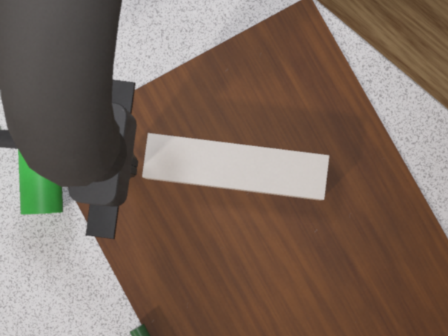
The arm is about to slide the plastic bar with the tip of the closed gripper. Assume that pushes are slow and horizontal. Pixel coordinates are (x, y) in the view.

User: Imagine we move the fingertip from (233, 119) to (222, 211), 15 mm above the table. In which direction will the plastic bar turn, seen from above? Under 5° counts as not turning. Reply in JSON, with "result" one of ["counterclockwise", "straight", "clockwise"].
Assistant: {"result": "counterclockwise"}
